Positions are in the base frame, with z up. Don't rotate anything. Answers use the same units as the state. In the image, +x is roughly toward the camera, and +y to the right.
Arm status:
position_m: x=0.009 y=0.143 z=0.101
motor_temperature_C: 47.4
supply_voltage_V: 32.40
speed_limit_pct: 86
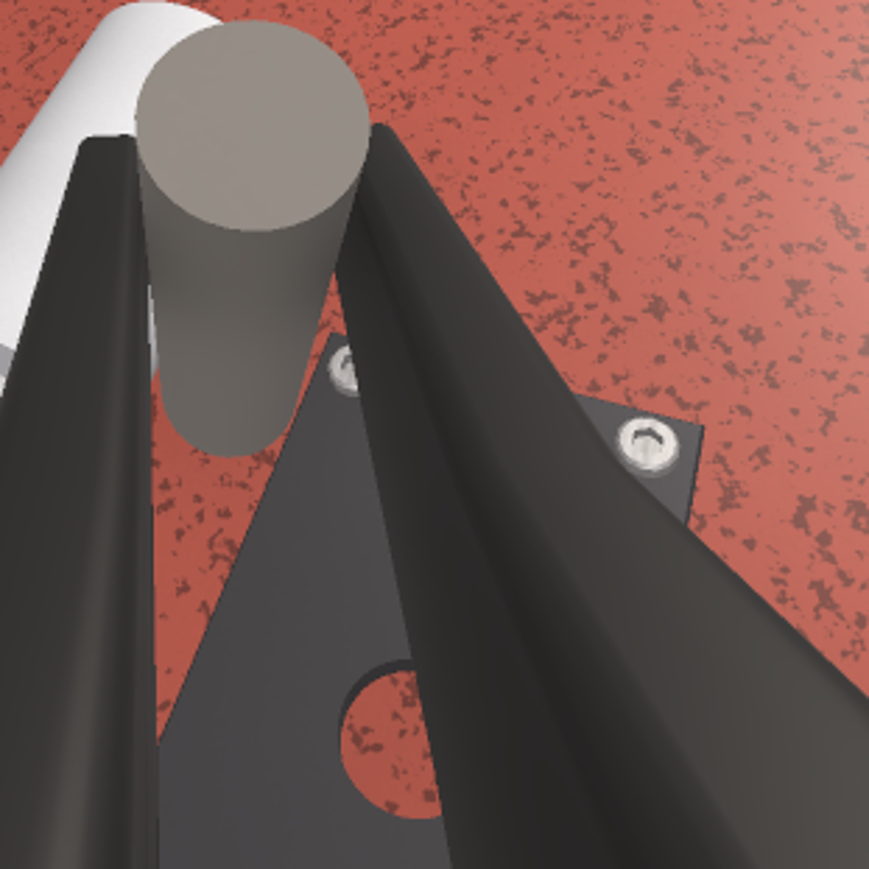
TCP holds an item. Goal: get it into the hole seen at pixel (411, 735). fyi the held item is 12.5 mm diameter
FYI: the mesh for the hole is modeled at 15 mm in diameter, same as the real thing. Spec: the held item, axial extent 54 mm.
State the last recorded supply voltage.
32.40 V
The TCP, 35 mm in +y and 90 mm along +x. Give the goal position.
x=0.099 y=0.178 z=0.101
